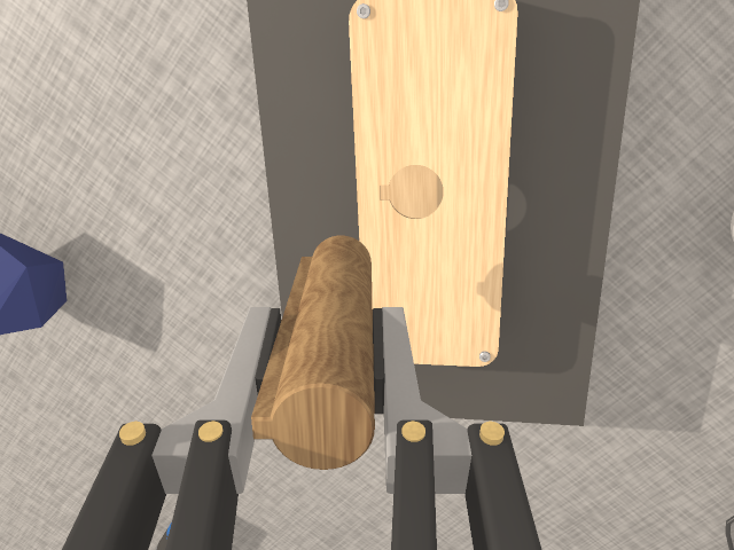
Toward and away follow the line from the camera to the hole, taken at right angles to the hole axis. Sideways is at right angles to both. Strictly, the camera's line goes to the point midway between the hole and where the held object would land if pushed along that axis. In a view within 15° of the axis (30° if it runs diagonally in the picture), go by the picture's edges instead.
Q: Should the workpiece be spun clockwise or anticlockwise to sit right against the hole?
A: anticlockwise
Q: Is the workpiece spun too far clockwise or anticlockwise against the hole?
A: clockwise
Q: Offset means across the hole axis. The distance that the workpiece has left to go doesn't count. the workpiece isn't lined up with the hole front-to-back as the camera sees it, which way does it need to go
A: forward, toward the camera
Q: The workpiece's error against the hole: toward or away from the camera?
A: Away
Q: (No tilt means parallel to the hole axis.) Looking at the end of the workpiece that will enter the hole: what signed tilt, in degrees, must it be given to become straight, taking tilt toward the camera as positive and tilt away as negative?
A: 3°
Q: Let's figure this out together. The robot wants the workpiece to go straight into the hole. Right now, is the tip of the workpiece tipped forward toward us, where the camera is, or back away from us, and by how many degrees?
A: Back away from us, 3 degrees.
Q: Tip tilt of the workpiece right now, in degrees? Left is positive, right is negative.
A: +8°
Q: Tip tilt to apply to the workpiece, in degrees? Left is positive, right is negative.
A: -8°
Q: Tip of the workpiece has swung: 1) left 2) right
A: 1
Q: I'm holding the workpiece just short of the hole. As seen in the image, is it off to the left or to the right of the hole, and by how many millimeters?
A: To the left, 14.5 mm
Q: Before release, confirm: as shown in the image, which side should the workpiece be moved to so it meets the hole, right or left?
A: Right
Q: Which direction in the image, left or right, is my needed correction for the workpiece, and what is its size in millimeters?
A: Right, 14.5 mm
